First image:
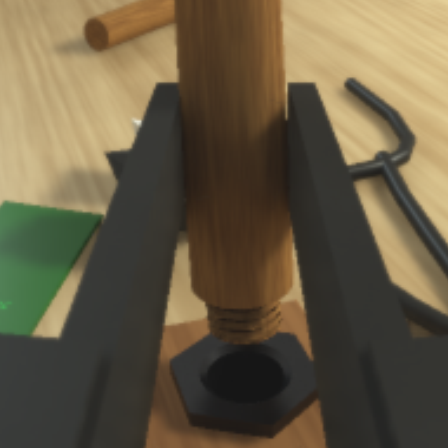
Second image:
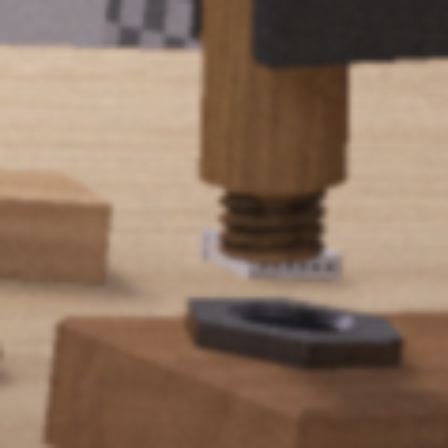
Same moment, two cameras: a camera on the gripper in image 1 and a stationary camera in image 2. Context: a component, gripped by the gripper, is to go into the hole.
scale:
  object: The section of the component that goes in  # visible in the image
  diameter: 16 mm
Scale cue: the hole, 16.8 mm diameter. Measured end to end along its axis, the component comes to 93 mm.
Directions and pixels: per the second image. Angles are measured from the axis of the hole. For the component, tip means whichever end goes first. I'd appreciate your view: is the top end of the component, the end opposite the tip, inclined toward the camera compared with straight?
Yes

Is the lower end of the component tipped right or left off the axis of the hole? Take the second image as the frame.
right

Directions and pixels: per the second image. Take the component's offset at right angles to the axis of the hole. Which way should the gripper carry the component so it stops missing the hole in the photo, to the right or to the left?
It should carry it to the right.

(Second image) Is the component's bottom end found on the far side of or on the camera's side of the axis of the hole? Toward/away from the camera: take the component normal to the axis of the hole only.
camera's side
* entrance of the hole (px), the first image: (245, 371)
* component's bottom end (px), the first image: (244, 325)
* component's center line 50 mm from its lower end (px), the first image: (232, 102)
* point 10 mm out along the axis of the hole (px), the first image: (245, 337)
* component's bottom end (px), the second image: (271, 252)
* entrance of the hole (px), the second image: (293, 318)
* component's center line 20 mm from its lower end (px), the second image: (274, 114)
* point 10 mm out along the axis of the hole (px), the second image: (302, 250)
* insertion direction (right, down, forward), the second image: [-0.09, 0.97, 0.21]
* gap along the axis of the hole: 0.0094 m
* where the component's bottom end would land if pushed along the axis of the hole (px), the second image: (262, 316)
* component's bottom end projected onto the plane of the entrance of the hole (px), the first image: (244, 356)

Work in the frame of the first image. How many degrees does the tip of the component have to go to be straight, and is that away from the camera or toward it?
7°, away from the camera

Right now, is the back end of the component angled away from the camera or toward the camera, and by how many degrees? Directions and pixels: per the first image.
Away from the camera, 7 degrees
